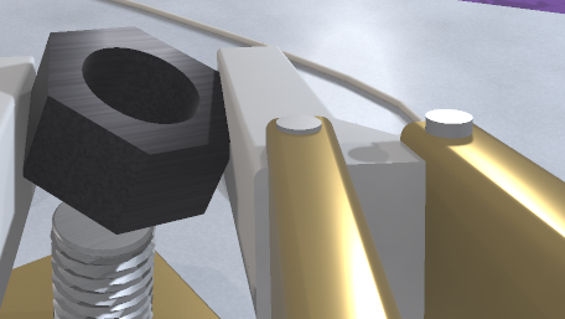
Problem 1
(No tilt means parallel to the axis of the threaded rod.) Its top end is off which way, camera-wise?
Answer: Toward the camera.

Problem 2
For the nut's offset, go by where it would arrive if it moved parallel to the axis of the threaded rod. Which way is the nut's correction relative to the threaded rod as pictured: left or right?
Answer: Left

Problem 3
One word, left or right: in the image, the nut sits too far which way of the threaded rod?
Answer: right

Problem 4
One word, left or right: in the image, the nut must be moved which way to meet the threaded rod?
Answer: left

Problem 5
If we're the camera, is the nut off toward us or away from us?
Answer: toward us

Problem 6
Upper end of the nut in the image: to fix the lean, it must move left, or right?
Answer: left

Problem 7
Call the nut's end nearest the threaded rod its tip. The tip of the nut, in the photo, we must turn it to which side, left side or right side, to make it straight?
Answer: right
